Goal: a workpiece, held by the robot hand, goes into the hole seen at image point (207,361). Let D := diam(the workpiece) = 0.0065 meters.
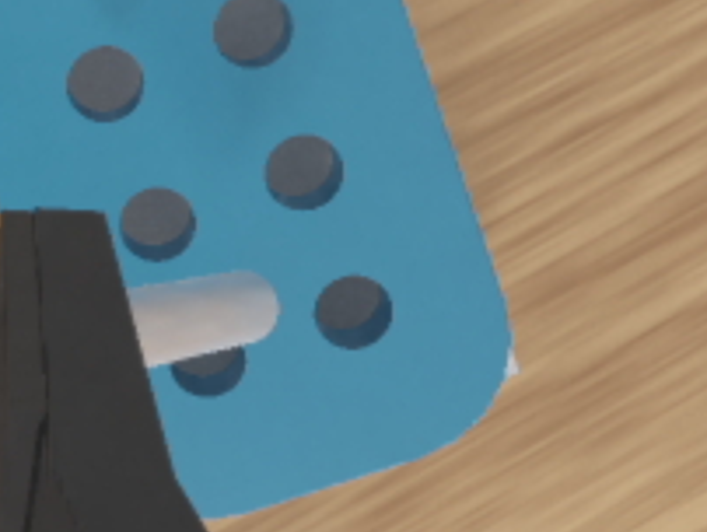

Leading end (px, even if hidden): (245, 306)
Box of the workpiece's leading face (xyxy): [218, 277, 273, 335]
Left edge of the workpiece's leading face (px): (218, 304)
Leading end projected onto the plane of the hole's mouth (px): (231, 269)
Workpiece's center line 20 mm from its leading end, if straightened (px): (269, 366)
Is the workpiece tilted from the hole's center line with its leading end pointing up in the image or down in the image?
Down
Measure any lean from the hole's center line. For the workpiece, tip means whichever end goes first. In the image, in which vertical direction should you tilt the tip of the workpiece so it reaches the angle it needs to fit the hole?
Up
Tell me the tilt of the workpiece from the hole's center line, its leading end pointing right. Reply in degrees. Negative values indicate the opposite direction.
28
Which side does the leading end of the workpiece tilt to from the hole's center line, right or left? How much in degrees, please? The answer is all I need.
Right, 28°
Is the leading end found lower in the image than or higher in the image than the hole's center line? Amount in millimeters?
Higher, 9.4 mm
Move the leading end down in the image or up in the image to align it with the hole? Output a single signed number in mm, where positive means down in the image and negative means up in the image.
9.4
